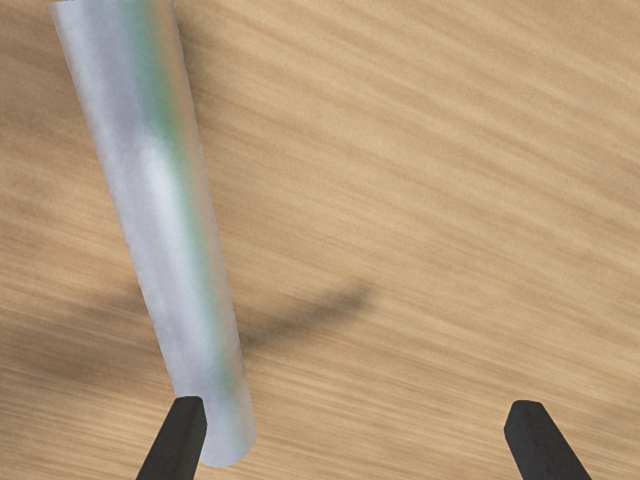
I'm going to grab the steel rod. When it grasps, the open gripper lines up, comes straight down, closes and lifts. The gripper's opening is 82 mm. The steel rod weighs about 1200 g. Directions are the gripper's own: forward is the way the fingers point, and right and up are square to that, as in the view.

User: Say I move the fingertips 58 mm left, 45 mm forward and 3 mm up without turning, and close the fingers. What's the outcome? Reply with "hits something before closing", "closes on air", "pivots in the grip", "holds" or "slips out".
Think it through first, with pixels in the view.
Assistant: Open fingertips: (76, 298) and (300, 300)
Their height above the table: 28 mm
Way in: clear.
The fingers overlap it by 4 mm from their tips.
They meet a corner or a slope.
That's too steep for friction to hold.
Answer: slips out
